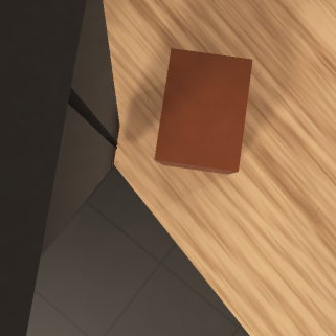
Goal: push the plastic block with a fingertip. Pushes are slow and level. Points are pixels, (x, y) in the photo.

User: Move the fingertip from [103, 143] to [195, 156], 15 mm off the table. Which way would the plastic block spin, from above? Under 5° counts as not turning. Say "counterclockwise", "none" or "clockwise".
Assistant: counterclockwise
